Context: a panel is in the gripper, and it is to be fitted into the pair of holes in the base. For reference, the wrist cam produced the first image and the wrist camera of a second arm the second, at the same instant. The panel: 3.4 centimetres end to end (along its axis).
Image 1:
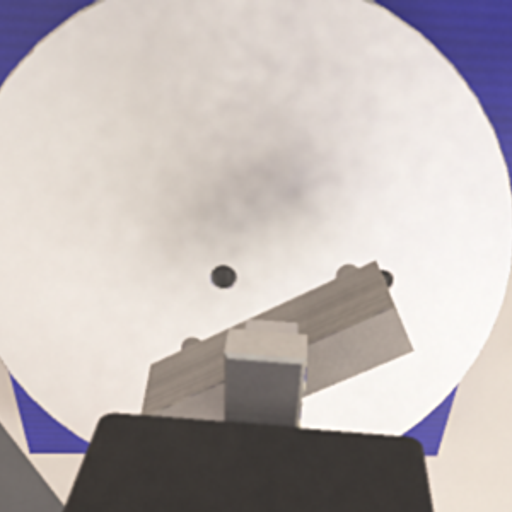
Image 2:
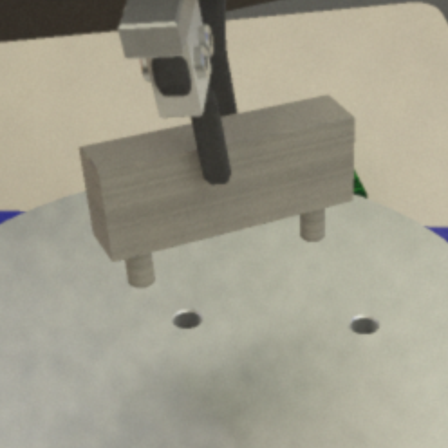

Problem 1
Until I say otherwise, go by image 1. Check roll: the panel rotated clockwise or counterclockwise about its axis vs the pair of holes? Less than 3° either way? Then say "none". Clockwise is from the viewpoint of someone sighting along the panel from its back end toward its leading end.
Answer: counterclockwise
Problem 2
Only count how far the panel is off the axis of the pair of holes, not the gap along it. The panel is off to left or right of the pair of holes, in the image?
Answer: Left
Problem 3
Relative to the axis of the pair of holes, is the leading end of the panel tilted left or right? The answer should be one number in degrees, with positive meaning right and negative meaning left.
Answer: 0.0
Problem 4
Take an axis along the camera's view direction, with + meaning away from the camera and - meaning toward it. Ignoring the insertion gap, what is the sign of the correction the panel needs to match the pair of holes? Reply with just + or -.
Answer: +
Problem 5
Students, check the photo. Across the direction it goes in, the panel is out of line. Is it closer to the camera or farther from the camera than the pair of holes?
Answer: Closer
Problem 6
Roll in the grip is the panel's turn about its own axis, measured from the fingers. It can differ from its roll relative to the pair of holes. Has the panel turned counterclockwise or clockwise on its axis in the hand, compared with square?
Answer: counterclockwise
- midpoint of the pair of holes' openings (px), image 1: [302, 279]
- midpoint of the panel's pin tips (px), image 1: [267, 311]
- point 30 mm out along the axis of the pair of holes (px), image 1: [312, 336]
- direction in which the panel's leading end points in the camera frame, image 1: [-0.05, -0.61, 0.79]
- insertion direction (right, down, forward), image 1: [-0.05, -0.62, 0.78]
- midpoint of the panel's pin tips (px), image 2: [229, 258]
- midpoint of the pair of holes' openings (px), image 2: [276, 321]
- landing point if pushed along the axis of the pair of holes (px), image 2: [233, 319]
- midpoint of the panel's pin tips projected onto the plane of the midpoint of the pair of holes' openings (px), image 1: [265, 278]
